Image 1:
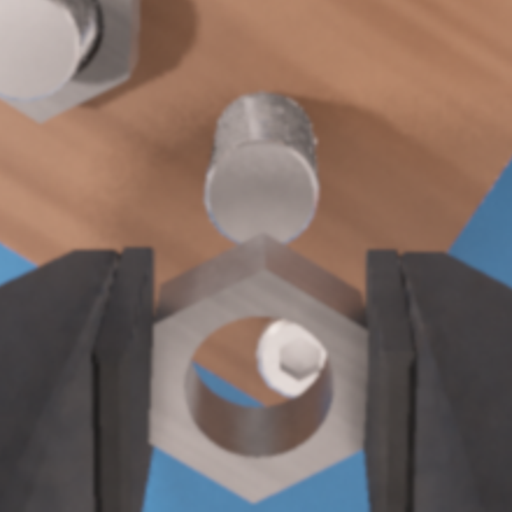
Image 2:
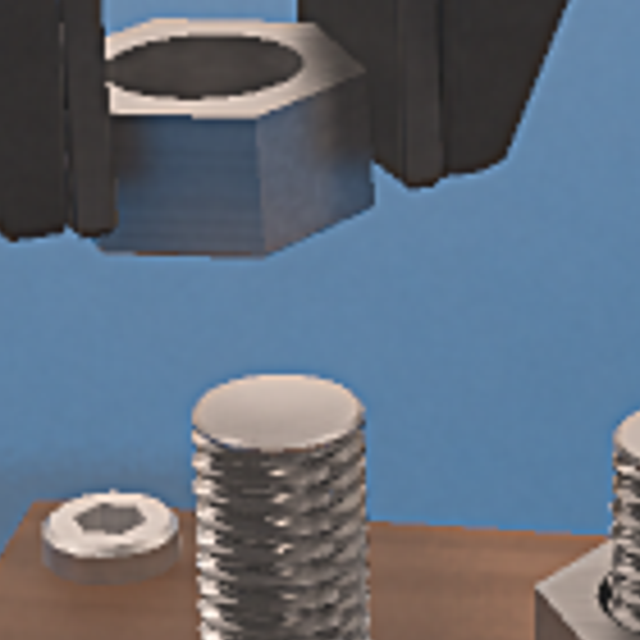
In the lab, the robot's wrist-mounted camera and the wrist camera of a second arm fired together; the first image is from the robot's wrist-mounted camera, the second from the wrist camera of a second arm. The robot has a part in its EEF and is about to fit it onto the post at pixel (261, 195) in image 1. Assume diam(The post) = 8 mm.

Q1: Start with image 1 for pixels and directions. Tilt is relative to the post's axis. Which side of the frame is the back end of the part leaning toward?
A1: Right

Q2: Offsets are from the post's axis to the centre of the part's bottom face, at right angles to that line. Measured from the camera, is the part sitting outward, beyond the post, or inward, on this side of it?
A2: Outward

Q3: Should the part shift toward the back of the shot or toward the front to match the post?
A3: Toward the front
